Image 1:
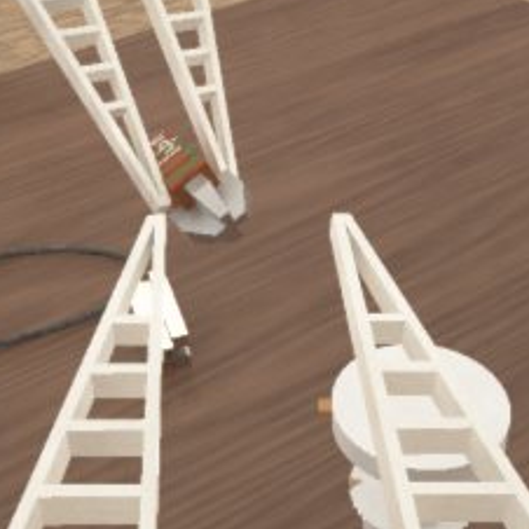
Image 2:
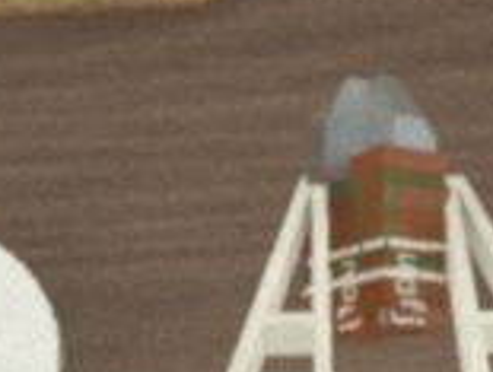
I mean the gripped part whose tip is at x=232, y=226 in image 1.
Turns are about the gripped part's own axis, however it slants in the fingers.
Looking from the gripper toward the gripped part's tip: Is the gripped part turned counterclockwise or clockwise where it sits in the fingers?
Clockwise

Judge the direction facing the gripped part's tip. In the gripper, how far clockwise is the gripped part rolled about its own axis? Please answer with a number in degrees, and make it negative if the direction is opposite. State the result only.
-31

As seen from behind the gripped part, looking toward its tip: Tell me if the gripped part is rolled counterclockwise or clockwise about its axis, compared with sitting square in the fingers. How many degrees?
31° clockwise

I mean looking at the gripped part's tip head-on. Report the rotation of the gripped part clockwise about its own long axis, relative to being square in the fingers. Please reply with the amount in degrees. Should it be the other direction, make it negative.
-31
